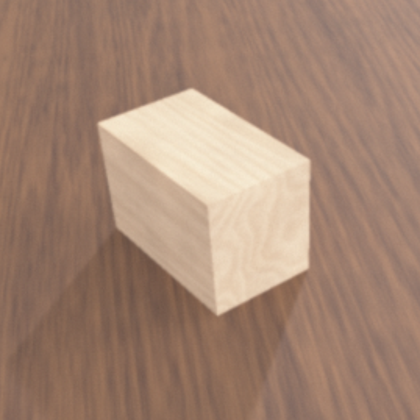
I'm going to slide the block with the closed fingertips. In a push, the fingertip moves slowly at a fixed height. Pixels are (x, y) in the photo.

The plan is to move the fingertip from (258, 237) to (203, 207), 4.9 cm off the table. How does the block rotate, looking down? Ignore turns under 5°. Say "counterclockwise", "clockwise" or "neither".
clockwise
